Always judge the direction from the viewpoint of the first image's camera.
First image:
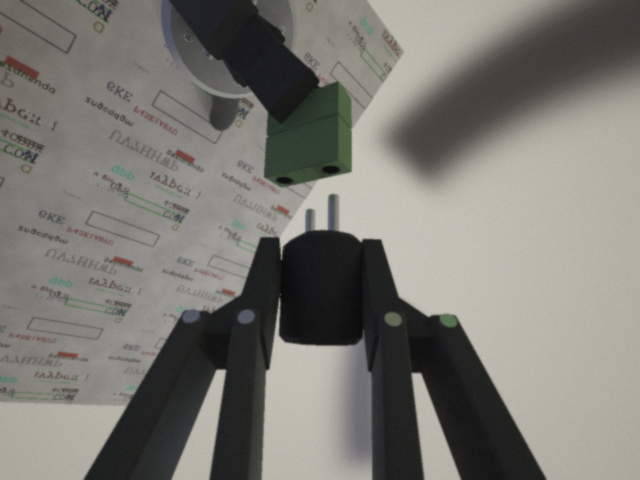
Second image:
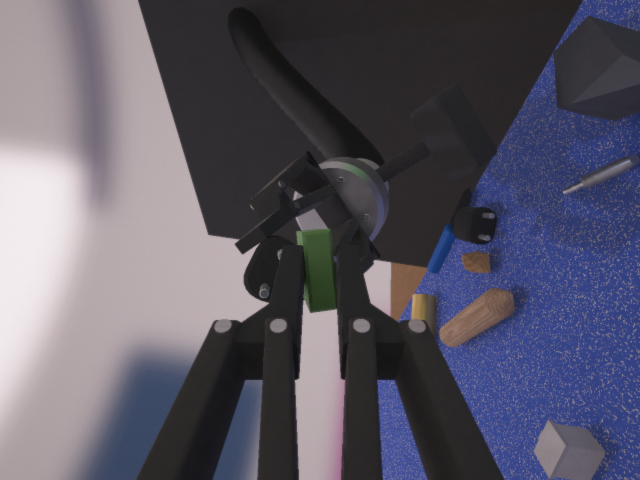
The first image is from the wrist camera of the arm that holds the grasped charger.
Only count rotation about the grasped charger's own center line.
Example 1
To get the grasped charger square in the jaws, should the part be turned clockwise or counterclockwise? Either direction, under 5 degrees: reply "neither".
counterclockwise
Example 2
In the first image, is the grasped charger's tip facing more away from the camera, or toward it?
away
